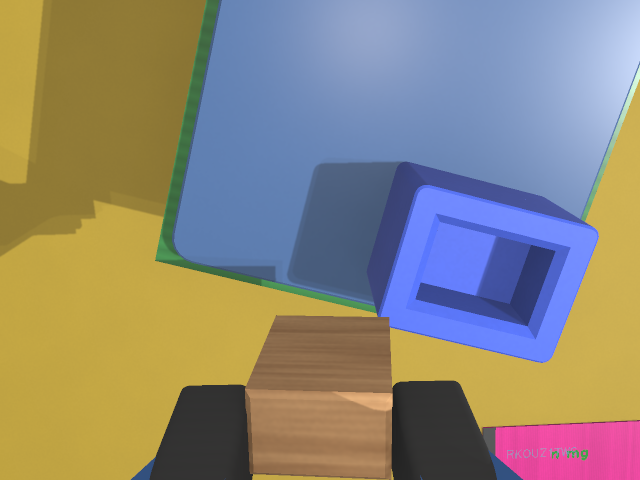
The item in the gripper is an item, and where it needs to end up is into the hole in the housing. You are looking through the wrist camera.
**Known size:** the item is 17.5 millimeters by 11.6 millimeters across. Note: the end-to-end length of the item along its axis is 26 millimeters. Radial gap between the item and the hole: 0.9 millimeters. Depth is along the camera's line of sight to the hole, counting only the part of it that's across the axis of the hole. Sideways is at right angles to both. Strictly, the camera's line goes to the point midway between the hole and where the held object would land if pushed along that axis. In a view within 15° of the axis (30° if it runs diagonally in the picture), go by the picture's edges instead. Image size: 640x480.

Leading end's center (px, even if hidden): (333, 348)
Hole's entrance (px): (487, 278)
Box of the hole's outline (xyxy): [416, 224, 559, 329]
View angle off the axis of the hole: 25°
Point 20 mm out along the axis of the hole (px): (528, 330)
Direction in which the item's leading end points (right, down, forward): [0.09, -0.25, 0.96]
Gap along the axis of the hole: 3.0 mm
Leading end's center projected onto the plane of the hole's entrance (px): (332, 340)
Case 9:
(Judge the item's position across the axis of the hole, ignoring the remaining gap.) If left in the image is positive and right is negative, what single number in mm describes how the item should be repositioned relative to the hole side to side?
-26.6 mm
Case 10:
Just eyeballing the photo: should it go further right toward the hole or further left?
It should go further right.
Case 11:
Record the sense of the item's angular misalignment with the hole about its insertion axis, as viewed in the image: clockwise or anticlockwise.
anticlockwise
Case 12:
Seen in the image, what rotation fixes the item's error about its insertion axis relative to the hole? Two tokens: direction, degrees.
clockwise 15
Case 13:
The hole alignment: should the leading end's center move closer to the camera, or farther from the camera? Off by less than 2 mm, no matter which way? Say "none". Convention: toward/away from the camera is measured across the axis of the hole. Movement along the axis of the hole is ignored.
none
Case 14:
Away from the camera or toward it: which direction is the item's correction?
Toward the camera.
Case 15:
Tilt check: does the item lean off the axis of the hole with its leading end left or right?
Right
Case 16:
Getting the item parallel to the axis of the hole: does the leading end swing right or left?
Left
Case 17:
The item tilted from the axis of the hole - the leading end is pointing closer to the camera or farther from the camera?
Farther
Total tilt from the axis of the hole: 6°
